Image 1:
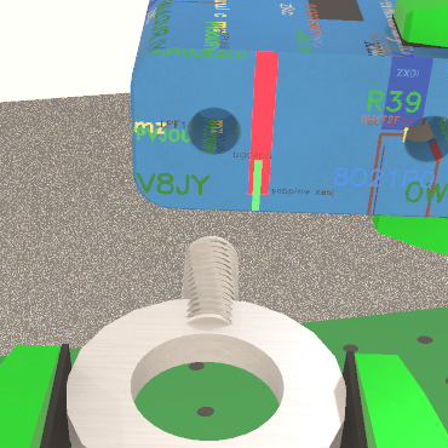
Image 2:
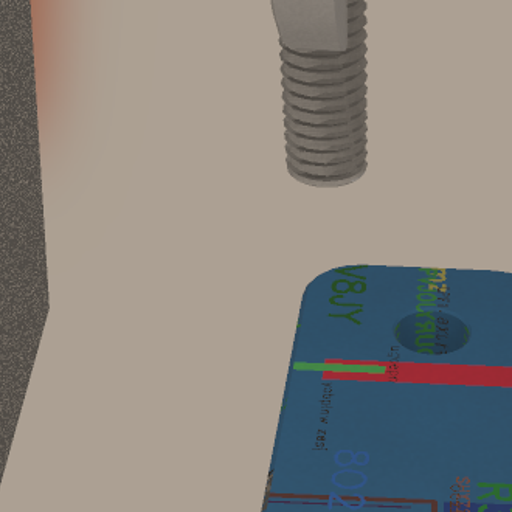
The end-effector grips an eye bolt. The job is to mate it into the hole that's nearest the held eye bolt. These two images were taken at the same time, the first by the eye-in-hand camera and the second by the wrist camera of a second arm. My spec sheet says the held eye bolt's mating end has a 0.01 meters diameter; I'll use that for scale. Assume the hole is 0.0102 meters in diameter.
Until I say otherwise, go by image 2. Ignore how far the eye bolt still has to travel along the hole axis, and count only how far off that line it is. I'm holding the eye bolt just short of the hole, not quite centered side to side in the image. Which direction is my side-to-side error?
Leftward.
